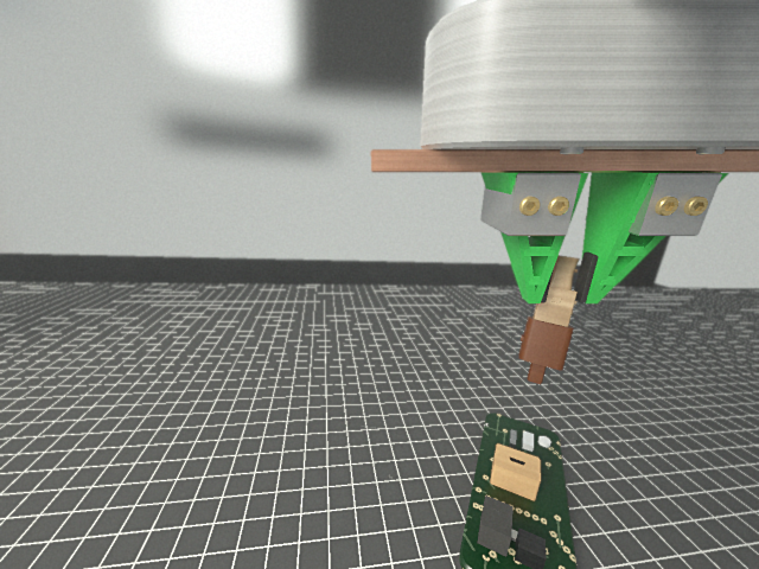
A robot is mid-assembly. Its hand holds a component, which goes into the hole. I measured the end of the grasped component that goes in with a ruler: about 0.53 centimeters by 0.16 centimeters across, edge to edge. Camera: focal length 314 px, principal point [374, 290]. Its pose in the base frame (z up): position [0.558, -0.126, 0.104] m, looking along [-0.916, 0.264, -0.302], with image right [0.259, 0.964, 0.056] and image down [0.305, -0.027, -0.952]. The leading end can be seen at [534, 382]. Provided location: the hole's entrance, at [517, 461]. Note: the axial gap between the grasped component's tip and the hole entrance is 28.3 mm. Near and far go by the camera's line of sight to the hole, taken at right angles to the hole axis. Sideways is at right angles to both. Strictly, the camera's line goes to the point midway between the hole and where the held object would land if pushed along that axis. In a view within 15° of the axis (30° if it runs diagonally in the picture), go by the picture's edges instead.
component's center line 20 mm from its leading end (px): [547, 330]
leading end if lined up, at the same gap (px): [533, 396]
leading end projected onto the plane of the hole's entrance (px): [519, 443]
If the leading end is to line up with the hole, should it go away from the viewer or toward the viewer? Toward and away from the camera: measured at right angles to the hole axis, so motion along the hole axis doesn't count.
toward
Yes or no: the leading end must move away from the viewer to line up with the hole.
no
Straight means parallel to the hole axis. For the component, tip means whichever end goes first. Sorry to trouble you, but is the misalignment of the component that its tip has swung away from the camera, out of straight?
No
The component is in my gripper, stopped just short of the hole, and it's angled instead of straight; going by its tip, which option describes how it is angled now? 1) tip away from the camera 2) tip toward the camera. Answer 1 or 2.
2
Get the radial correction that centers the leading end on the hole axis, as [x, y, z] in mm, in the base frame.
[7.2, -6.8, 0.0]
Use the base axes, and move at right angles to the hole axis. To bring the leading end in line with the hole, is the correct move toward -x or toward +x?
+x
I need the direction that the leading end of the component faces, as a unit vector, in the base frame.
[0.16, -0.19, -0.97]
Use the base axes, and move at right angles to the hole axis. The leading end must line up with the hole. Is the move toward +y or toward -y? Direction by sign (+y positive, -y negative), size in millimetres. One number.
-7
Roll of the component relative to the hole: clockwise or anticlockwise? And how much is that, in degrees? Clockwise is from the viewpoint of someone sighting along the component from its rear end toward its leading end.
Can't tell exactly from this view: probably between 21° clockwise and 8° anticlockwise. A closer look or another angle would help.
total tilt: 14°
